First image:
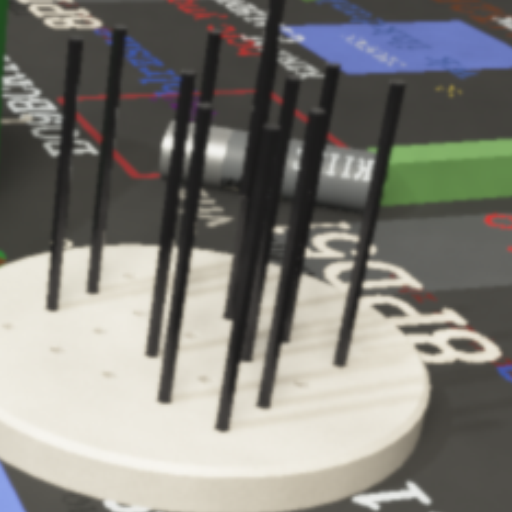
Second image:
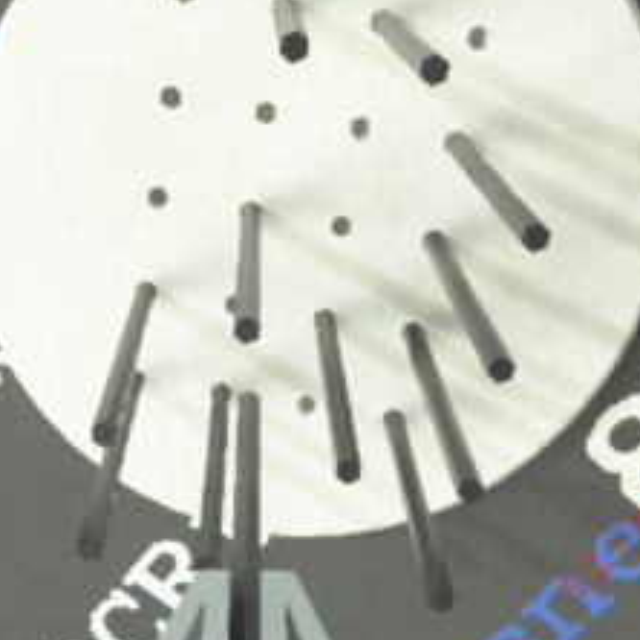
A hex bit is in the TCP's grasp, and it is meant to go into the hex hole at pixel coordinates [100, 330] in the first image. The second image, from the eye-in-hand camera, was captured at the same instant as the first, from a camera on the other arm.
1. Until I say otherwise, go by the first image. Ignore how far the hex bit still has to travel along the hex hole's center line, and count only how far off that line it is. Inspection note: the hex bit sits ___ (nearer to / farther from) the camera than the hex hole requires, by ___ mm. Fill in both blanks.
Nearer to, 16.0 mm

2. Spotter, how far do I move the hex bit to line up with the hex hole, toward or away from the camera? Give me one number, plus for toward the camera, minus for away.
-16.0 mm

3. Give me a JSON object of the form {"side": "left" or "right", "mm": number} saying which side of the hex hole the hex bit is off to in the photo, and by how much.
{"side": "right", "mm": 27.4}

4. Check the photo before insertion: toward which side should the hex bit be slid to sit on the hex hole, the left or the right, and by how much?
The left, 27.4 mm

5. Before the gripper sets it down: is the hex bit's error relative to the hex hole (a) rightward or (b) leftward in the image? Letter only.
a
